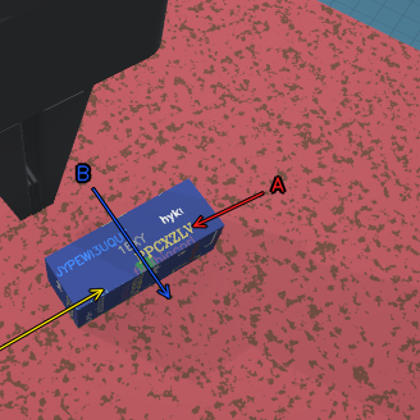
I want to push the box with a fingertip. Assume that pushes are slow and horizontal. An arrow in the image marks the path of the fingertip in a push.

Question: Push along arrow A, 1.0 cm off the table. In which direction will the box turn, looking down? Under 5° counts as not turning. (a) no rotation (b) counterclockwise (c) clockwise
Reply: a
